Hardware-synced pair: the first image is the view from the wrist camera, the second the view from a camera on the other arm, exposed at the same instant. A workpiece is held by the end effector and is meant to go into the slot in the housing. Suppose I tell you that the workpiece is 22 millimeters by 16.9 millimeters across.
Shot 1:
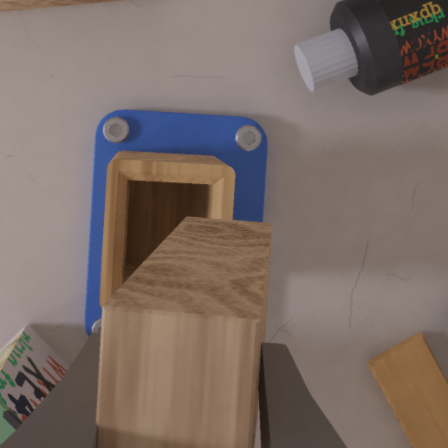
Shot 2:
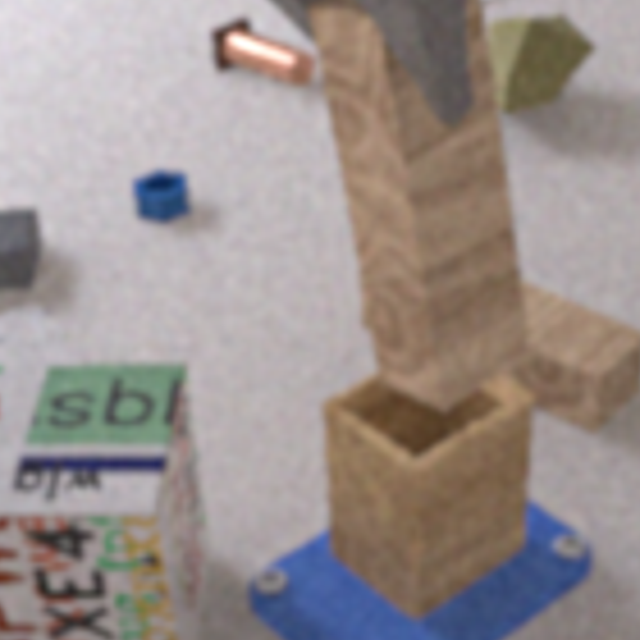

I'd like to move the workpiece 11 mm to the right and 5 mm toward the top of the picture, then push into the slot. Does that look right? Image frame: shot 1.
Not yet. That move goes the wrong way. Tilt the workpiece's back end 10 degrees to the right, pivoting on its tip. Move the workpiece 11 mm to the left and 5 mm toward the top of the picture. Then push it straight in.
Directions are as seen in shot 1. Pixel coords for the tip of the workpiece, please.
x=226, y=275
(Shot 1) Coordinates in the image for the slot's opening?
x=167, y=238
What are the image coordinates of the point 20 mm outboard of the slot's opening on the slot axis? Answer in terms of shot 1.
x=170, y=254
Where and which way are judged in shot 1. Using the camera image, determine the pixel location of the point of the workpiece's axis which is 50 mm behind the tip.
x=196, y=354
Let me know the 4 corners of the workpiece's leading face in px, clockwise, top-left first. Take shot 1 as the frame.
x=186, y=216, x=273, y=222, x=265, y=334, x=180, y=326
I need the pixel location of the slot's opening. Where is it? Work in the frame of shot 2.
x=428, y=400
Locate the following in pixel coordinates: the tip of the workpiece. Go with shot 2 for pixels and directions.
x=455, y=370
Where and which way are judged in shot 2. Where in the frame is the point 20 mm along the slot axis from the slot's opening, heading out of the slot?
x=428, y=315
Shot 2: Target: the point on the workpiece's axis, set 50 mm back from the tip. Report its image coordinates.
x=414, y=110
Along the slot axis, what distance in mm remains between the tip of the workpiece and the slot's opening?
16 mm
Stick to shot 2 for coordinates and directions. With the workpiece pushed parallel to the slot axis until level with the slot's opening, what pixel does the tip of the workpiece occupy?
x=454, y=437
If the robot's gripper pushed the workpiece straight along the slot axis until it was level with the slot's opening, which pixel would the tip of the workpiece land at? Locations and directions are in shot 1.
x=218, y=260
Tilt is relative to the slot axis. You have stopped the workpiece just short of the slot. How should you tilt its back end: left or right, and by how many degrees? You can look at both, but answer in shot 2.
Right, 8°
